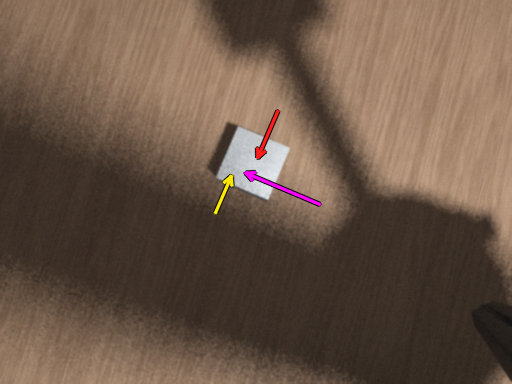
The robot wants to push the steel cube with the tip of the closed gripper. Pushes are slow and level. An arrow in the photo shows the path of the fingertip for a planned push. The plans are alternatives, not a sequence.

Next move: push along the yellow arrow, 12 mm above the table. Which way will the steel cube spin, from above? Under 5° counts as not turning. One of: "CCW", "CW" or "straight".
CW

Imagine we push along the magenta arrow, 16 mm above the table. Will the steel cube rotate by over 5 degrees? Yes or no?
Yes

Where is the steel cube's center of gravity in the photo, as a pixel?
(253, 166)
